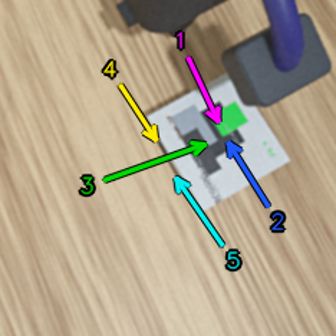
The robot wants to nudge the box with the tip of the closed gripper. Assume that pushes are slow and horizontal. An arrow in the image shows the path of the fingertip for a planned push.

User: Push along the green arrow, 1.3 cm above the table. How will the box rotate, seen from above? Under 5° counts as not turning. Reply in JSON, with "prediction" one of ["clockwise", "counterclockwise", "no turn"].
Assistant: {"prediction": "no turn"}
